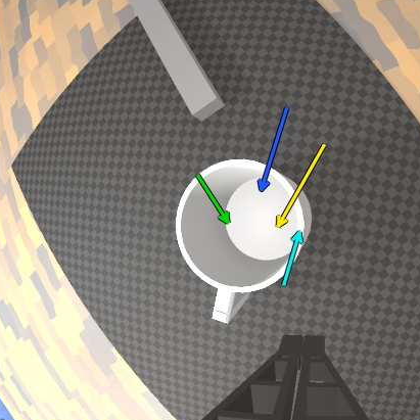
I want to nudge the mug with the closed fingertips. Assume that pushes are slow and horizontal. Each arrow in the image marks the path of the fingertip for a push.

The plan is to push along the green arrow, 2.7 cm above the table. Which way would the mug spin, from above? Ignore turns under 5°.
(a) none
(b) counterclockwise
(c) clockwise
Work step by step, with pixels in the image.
The push goes from (197, 175) to (227, 221).
In the image, it goes mostly down.
The center of mass is at (254, 228). Projected to the push's height, it's at (258, 227).
The push's line passes left of the center of mass.
Pushing down, left of the center of mass, turns it counterclockwise.
Answer: b
